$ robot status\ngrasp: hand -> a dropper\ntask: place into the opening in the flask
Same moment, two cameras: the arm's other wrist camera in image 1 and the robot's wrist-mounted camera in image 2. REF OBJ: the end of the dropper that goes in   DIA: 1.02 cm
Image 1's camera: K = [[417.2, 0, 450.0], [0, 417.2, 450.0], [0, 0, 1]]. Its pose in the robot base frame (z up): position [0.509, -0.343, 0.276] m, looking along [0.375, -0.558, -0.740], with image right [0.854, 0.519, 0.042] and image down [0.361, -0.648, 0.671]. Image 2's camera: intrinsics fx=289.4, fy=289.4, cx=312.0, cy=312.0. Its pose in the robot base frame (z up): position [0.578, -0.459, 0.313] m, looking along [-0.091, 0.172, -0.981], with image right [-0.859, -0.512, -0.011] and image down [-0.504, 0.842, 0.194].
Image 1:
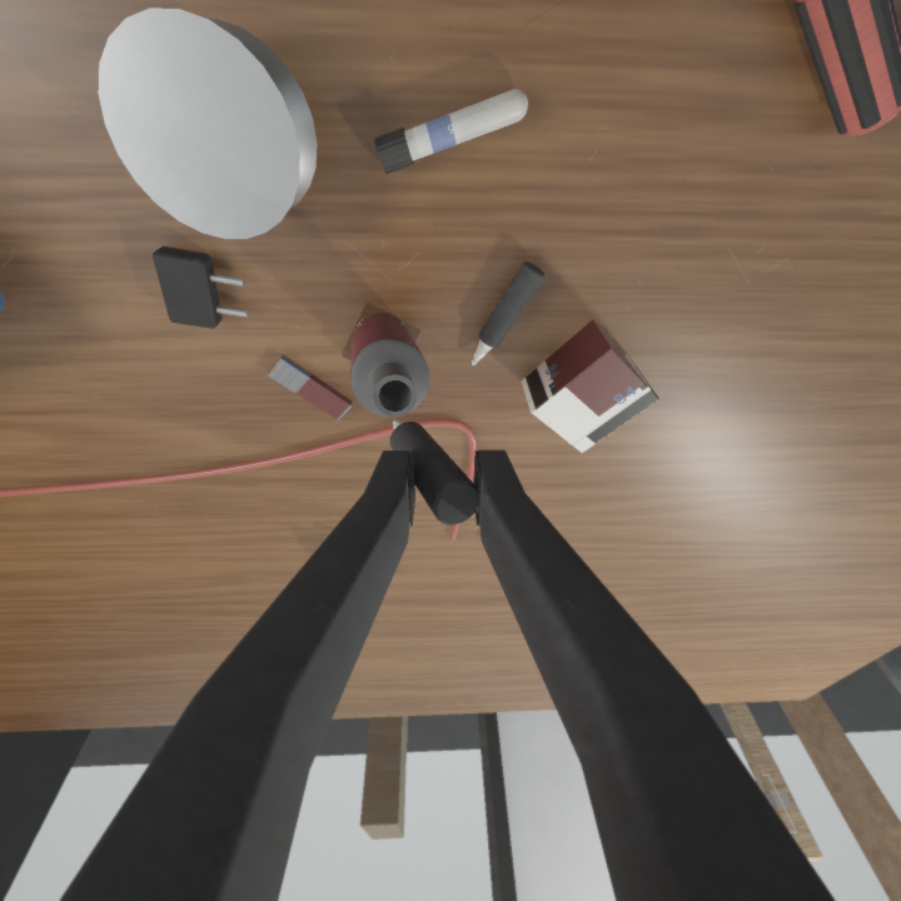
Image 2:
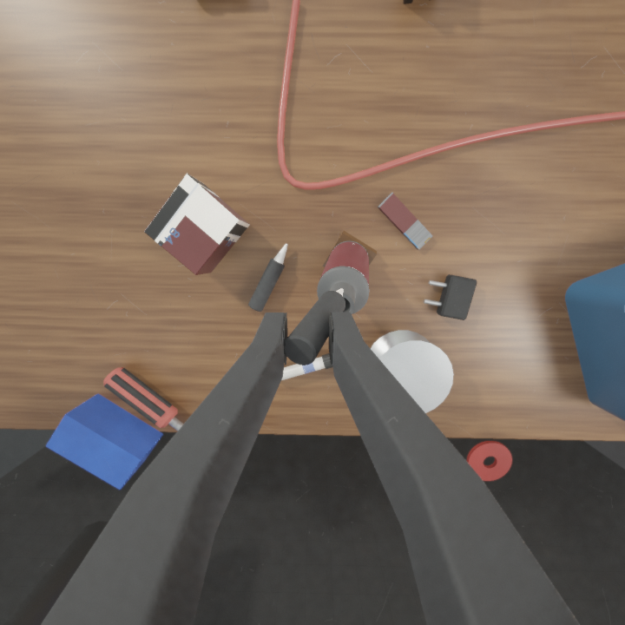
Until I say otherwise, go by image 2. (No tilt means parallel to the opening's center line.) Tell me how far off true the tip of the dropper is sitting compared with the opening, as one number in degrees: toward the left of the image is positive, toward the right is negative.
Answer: -10°

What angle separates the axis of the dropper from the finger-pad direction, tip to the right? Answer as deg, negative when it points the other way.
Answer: 21

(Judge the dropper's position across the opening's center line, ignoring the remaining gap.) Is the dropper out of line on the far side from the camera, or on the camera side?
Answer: On the camera side, 11.8 mm.

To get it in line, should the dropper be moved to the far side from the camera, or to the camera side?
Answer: To the far side from the camera, 11.8 mm.

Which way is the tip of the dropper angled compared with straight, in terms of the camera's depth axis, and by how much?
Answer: Toward the camera, 2°

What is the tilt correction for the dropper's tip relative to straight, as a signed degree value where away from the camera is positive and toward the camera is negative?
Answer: +2°

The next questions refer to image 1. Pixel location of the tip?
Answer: (395, 422)

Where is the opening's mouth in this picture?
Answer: (395, 396)

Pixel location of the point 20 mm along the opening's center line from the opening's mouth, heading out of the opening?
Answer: (399, 413)

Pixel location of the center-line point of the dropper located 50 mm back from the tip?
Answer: (434, 473)

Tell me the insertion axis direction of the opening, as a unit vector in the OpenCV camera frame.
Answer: [-0.20, -0.44, 0.88]

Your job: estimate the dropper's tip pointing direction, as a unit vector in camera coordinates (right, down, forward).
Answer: [-0.37, -0.40, 0.84]

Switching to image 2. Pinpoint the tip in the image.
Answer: (341, 289)

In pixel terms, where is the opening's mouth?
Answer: (339, 306)

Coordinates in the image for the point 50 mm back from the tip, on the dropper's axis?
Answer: (315, 328)

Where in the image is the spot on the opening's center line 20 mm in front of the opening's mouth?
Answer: (337, 320)

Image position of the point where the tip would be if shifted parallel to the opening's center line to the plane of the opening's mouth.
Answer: (341, 289)

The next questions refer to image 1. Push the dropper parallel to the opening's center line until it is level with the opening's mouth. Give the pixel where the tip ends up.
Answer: (395, 422)

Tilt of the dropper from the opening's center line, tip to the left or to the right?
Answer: Left
